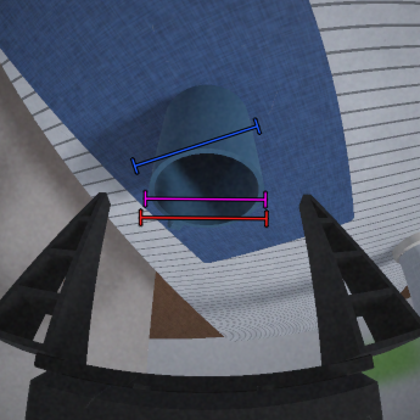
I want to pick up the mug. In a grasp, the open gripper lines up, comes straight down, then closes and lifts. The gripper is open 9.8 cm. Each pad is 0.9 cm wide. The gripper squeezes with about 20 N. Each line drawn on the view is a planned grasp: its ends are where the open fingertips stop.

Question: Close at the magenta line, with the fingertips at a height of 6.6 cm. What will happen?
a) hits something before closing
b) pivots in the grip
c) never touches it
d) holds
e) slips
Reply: d
